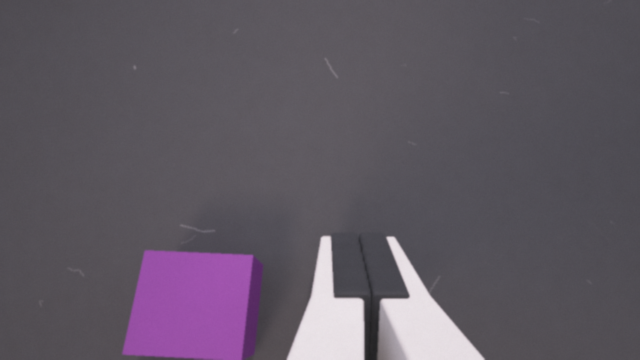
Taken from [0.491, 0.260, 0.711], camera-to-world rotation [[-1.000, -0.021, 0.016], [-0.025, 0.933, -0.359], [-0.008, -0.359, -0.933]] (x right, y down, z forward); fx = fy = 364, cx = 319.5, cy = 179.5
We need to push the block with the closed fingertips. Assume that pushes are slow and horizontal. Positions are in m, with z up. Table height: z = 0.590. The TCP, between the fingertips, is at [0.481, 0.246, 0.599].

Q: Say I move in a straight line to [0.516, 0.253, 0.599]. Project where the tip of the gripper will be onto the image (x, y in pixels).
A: [240, 294]

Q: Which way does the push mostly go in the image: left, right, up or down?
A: left

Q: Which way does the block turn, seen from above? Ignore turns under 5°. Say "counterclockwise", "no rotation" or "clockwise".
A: no rotation

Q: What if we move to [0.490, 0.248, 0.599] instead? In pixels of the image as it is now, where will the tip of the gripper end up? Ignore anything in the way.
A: [329, 278]
